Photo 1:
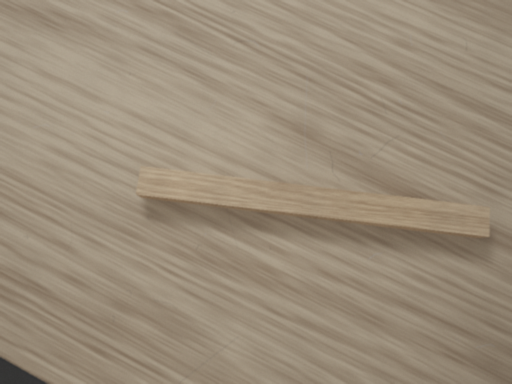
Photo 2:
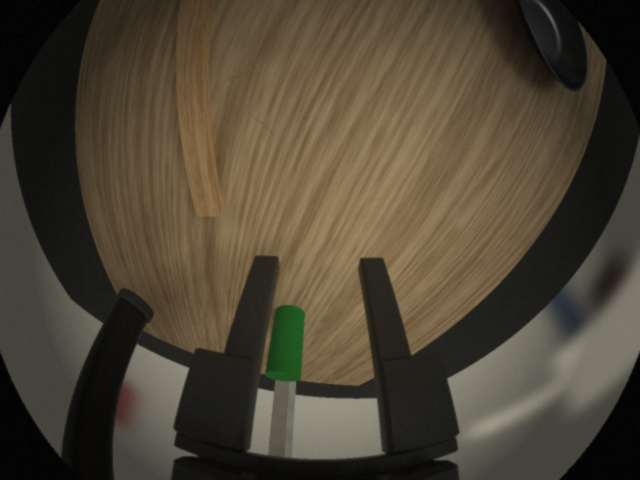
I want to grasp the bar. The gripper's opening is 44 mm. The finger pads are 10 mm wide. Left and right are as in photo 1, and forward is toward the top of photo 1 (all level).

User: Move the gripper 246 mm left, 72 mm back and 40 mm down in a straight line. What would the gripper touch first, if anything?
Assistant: Nothing
